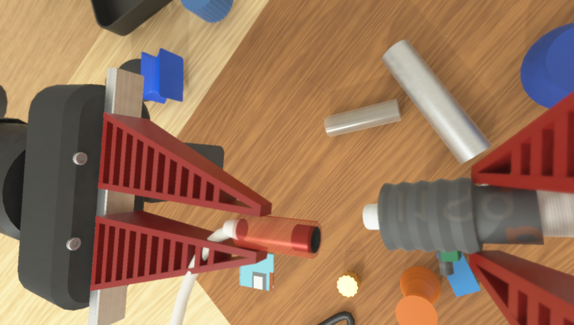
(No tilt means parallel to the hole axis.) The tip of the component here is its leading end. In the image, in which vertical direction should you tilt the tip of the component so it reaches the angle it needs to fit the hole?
Up

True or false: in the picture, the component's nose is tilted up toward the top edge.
False

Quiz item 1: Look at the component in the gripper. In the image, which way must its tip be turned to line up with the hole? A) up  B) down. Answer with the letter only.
A

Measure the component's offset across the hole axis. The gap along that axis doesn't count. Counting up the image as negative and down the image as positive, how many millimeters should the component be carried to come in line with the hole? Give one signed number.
+8.3 mm

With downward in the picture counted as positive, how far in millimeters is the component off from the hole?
-8.3 mm

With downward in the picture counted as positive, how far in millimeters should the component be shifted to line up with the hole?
+8.3 mm

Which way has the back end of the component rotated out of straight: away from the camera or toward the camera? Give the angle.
Toward the camera, 10°

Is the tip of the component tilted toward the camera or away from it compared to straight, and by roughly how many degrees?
Away from the camera, 10°
